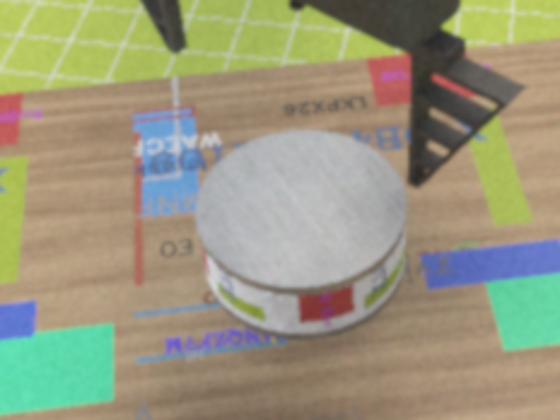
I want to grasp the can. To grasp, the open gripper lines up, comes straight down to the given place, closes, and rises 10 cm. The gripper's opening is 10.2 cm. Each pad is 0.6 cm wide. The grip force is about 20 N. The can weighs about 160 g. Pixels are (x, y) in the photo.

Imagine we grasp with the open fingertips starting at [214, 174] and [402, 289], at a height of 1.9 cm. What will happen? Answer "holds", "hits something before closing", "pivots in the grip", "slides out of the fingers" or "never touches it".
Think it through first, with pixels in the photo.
Way in: clear.
The fingers overlap it by 1.6 cm from their tips.
Width at the pads: 8.4 cm
Once gripped, the pads press on it head-on.
Weight: about 160 g
Center of mass: [303, 232], 0.0 cm horizontally from the middle of where it's gripped
The pads can hold that.
Answer: holds
